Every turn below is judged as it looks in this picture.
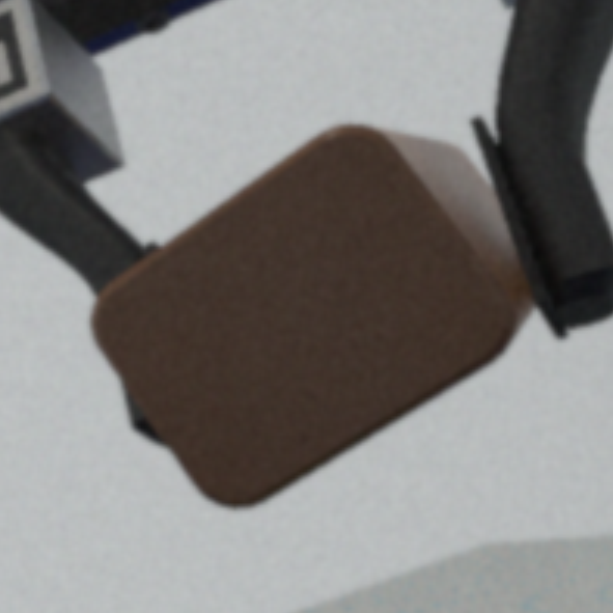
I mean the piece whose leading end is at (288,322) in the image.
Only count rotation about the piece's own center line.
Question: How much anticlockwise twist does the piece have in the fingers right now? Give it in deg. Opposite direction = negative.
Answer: 15

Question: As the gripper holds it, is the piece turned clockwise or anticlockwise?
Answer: Anticlockwise
